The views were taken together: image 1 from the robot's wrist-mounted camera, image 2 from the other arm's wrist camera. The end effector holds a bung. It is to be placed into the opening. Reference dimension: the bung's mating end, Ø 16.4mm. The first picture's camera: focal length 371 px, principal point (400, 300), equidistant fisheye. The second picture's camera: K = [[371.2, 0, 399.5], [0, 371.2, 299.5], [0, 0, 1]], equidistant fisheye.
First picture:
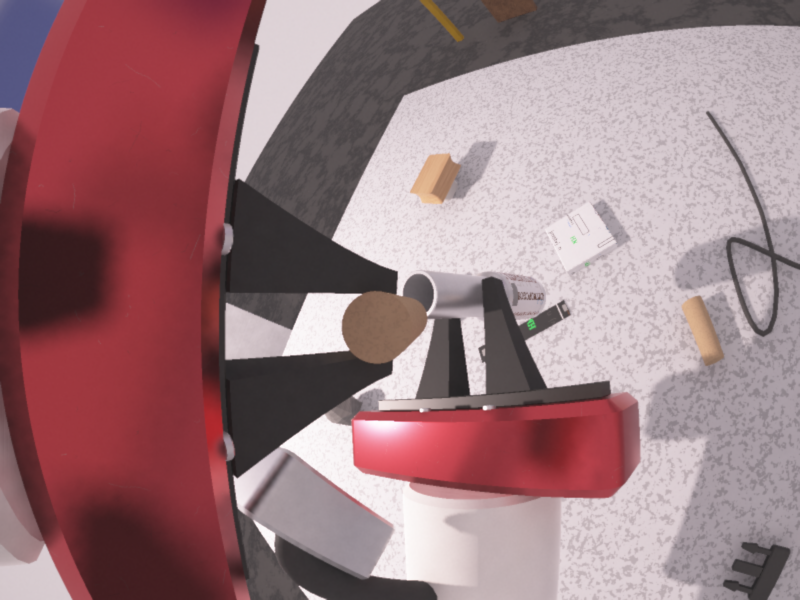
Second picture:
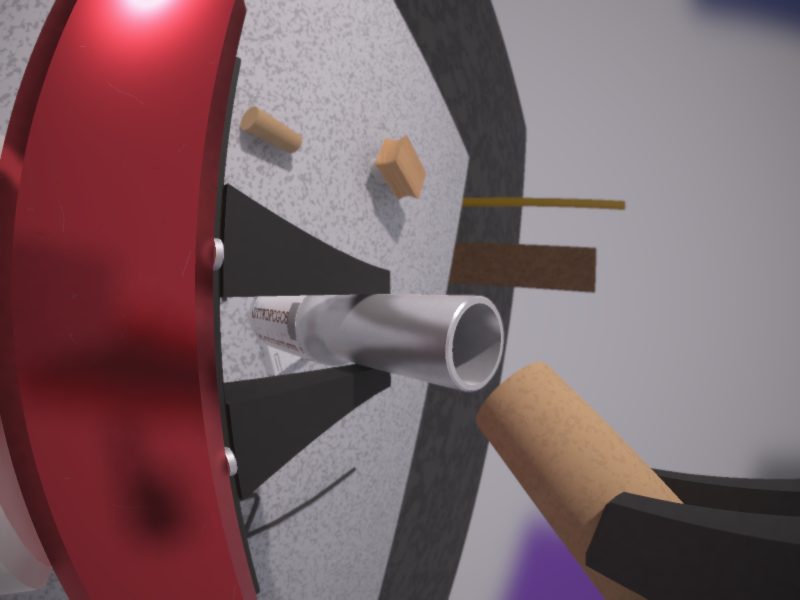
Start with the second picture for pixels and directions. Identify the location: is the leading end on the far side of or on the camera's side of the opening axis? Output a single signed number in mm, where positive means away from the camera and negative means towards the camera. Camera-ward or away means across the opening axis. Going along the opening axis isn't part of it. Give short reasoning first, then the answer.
The second picture: leading end at (513, 396), opening at (478, 344)
The first picture: leading end at (406, 318), opening at (417, 294)
Let g be the gap along the axis, d the offset away from the second picture's camera, and s the offset downward in the second picture
s ≈ 8.4 mm
In the second picture it looks 7.0 mm out along the axis: 0.81 g + 0.58 d - 0.04 s = 7.0
In the first picture it looks 8.7 mm across the axis (down is positive): -1.0 d = 8.7
Solving: g = 15.3 mm, d = -8.7 mm
Answer: -8.7
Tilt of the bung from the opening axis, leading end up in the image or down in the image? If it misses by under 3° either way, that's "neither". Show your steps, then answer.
Leading end at (513, 396)
20 mm back along its center line: (591, 487)
If it were straight, that would be at (630, 417)
The difference has a component of 77.2 px down in the image
At about 6.87 px/mm, that's 77.2 / 6.87 = 11.2 mm
Its tail end leans asin(11.2 / 20) = 34° that way, so its leading end points up in the image
Answer: up
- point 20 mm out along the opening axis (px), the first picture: (381, 293)
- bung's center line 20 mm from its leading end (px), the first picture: (395, 321)
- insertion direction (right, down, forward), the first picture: [0.70, 0.01, 0.71]
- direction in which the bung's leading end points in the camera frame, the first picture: [0.18, 0.00, 0.98]
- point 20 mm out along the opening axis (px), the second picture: (567, 354)
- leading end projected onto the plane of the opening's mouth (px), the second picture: (445, 381)
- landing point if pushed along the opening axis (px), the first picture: (433, 317)
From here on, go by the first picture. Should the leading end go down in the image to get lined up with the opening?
no
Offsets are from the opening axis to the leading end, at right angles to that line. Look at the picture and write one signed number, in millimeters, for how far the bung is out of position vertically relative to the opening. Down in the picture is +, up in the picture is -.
+9.0 mm
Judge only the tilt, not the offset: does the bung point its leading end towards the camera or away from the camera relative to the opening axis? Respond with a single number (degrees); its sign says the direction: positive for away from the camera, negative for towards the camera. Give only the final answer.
34
